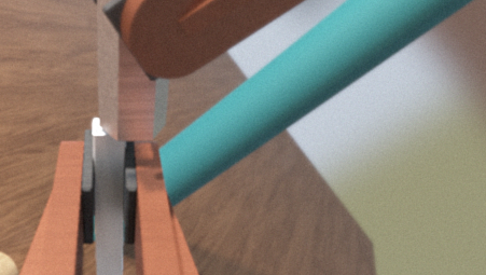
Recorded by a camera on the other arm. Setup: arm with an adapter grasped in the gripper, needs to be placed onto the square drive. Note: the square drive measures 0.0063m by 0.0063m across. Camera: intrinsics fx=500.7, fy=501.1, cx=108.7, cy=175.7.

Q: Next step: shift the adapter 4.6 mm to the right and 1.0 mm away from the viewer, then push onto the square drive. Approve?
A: No. That move goes the wrong way. Turn the adapter 3 degrees clockwise, as seen from its rear end. Shift the adapter 4.6 mm to the left and 1.0 mm away from the viewer. Then guide it straight on.
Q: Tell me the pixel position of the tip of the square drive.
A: (109, 126)
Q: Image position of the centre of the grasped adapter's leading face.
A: (132, 126)
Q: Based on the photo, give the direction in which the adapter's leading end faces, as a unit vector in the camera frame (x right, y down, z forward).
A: [0.00, 0.81, 0.58]
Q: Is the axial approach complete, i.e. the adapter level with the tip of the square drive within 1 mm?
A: Yes
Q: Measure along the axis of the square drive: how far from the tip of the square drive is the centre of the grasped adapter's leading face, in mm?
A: 0.7 mm
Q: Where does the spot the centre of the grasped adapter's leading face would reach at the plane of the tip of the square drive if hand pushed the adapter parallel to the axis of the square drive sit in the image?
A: (132, 129)
